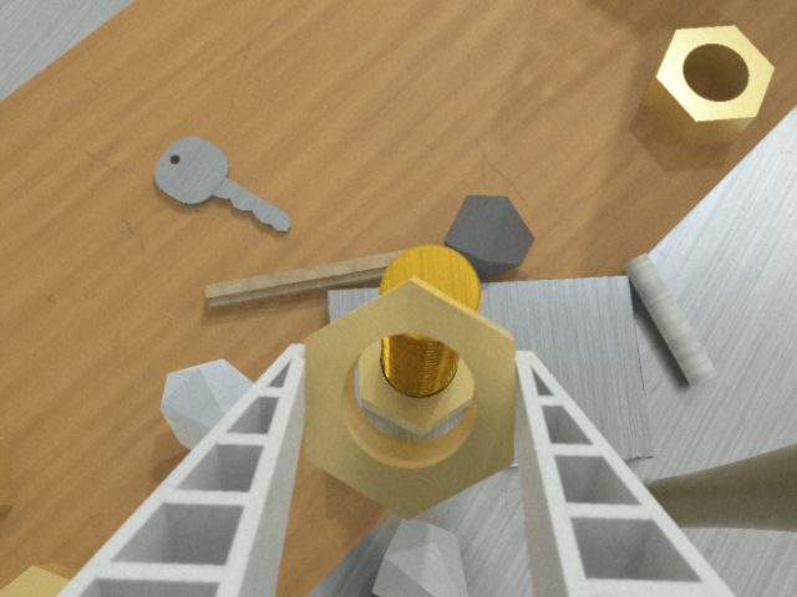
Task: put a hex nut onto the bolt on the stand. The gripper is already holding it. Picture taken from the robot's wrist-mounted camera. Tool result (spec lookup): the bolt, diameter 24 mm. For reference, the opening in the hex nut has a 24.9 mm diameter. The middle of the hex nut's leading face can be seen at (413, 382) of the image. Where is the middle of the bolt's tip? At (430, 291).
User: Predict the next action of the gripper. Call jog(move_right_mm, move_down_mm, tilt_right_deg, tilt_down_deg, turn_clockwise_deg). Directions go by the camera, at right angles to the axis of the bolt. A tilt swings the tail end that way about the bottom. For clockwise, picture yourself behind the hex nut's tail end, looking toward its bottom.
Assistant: jog(4.2, -23.0, 4, -20, 0)
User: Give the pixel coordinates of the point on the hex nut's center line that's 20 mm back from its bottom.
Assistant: (408, 400)
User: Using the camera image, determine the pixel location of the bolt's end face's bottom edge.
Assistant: (431, 337)
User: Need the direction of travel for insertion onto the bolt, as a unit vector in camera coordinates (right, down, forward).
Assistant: [-0.01, 0.28, 0.96]
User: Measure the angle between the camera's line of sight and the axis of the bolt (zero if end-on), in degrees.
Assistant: 17 degrees
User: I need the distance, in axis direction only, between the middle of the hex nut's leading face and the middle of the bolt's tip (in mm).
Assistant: 10.3 mm
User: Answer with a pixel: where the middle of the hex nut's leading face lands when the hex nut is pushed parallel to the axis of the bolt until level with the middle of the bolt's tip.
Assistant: (412, 391)
